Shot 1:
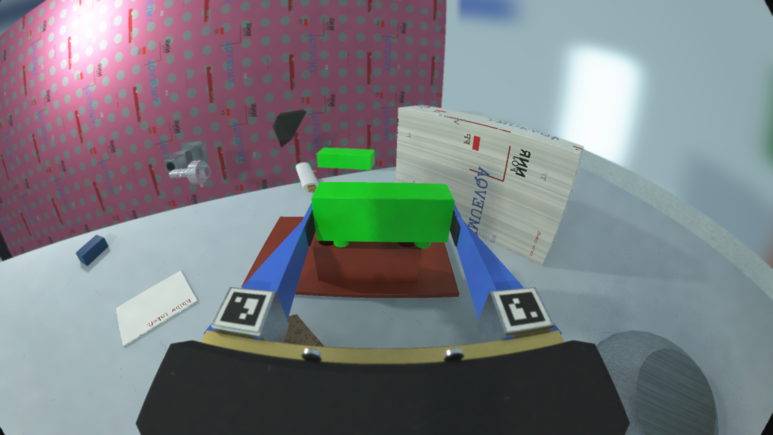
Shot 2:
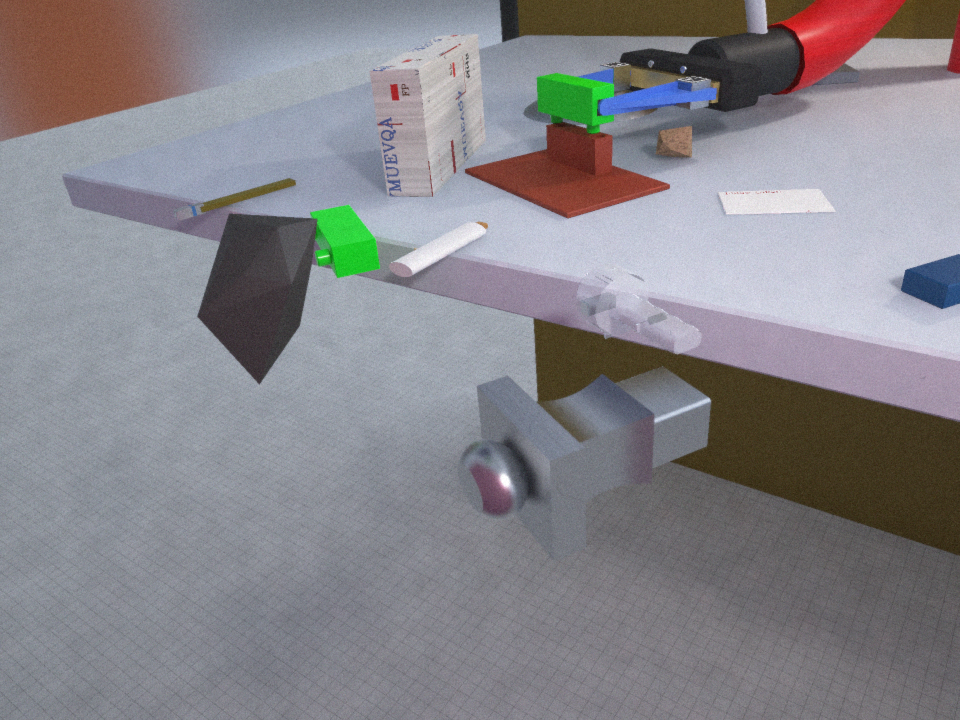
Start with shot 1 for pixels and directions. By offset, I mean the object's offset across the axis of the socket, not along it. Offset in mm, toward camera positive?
3.1 mm

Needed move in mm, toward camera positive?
-3.1 mm

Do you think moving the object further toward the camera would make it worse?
Yes

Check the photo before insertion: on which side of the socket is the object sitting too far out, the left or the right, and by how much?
The right, 8.0 mm
